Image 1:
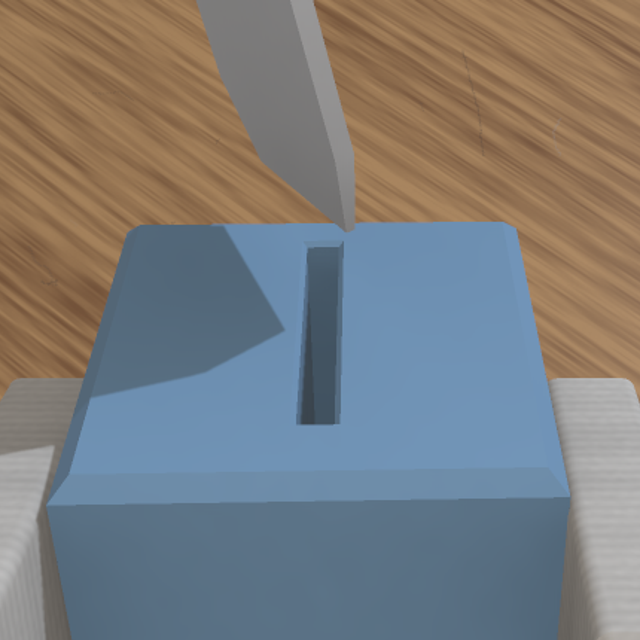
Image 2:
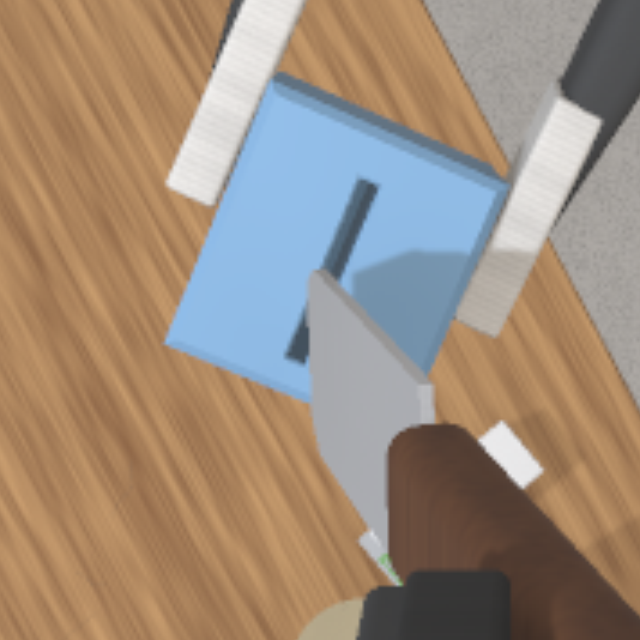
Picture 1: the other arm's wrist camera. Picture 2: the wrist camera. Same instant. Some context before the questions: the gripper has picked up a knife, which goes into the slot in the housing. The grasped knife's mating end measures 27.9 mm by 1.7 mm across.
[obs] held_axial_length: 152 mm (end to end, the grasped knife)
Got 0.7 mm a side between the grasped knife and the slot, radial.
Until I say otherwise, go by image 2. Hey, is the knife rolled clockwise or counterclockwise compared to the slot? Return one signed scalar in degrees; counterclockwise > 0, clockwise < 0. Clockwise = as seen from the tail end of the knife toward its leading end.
25
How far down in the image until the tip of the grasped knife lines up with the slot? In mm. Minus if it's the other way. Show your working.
Leading end at [312, 350], slot at [332, 272]
Gap along the axis ≈ 7.0 mm
Pushed straight in, it lands at [312, 342]
Its miss has a component of 70.1 px down in the image
Scale that way ≈ 6.59 px/mm
Offset = 70.1 / 6.59 = 10.6 mm
So: -10.6
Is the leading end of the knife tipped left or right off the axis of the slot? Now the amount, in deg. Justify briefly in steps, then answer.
Leading end at [312, 350]
50 mm back along its center line: [387, 445]
If it were straight, that would be at [305, 412]
The difference has a component of 80.2 px right
At about 7.95 px/mm, that's 80.2 / 7.95 = 10.1 mm
Its tail end leans asin(10.1 / 50) = 12° that way, so its leading end points left
So: left, 12°
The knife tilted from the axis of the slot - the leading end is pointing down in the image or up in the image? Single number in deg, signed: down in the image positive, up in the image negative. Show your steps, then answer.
Leading end at [312, 350]
50 mm back along its center line: [387, 445]
If it were straight, that would be at [305, 412]
The difference has a component of 37.1 px down in the image
At about 7.76 px/mm, that's 37.1 / 7.76 = 4.8 mm
Its tail end leans asin(4.8 / 50) = 6° that way, so its leading end points up in the image
So: -6
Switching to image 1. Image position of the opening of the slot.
[319, 323]
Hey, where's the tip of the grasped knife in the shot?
[305, 193]
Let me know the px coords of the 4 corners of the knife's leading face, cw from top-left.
[261, 161], [269, 158], [355, 229], [346, 233]
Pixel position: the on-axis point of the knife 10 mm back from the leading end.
[274, 90]
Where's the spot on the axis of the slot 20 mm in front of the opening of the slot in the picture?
[310, 104]
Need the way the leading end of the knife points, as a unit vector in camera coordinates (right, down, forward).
[0.22, 0.80, 0.56]
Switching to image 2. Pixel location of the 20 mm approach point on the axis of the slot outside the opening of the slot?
[331, 289]
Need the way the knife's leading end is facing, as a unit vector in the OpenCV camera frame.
[-0.32, -0.34, 0.89]
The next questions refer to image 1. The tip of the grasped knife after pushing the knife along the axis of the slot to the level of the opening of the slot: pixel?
[308, 261]
